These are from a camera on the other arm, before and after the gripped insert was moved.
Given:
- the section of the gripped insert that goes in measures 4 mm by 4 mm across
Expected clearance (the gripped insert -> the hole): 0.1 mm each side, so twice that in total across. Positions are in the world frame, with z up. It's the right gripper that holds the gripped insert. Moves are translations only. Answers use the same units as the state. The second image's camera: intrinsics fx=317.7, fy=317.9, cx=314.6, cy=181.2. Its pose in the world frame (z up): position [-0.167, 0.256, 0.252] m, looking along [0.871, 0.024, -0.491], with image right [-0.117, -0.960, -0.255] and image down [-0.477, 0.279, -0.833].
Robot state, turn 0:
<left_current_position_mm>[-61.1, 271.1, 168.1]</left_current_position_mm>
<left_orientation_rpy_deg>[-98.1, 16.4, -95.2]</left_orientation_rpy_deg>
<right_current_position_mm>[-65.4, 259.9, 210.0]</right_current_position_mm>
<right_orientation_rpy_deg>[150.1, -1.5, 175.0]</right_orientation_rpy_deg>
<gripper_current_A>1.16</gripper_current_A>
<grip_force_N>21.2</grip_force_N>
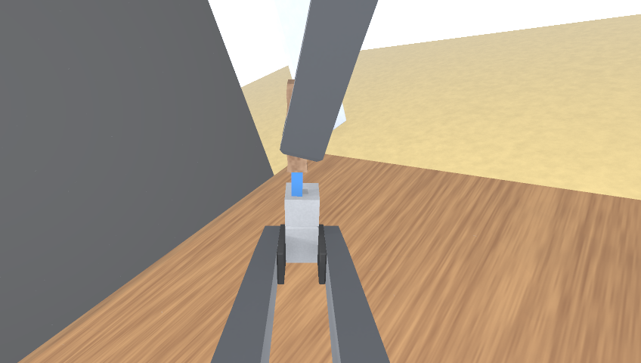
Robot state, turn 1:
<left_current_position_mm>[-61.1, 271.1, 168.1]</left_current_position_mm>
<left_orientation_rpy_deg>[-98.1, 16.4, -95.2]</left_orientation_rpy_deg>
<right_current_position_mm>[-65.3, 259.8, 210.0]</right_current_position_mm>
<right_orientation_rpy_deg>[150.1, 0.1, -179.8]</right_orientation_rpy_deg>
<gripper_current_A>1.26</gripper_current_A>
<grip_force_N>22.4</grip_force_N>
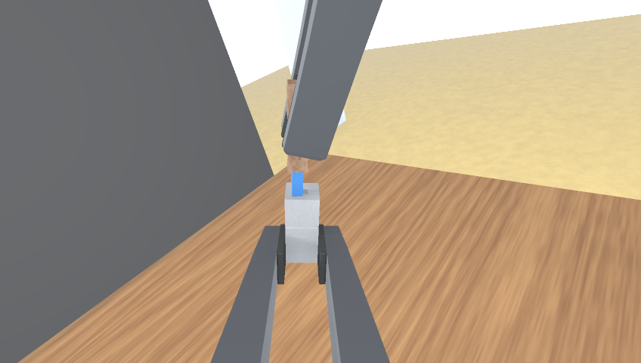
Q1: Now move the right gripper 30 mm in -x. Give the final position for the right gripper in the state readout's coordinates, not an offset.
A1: [-95.3, 259.8, 210.0]
